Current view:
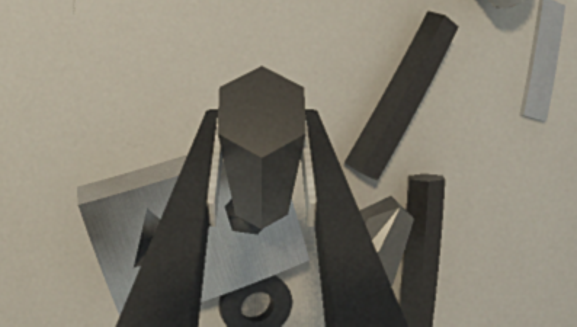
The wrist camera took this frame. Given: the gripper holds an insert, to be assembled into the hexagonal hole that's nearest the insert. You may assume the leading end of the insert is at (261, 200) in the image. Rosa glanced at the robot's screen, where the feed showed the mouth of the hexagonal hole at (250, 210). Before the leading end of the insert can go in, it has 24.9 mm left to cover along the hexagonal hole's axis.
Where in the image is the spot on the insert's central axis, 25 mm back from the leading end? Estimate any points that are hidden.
(261, 182)

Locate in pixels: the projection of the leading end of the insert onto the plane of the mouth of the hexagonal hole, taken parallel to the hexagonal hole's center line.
(240, 185)

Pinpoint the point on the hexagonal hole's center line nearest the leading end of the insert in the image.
(273, 228)

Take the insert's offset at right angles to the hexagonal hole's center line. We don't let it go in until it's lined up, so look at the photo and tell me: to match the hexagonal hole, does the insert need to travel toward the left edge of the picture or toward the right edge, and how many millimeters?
Toward the right edge, 4.1 mm

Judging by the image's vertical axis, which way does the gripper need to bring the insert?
Down

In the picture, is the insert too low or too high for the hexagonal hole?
It's too high in the picture.

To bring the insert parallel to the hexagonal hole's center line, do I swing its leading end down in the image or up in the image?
up

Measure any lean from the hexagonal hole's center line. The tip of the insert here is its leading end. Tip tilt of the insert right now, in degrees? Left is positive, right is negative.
-17°

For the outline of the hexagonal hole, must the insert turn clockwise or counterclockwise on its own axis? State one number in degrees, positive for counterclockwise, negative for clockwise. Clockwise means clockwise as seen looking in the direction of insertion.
21

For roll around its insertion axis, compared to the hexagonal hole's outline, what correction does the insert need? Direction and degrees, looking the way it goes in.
Counterclockwise 21°
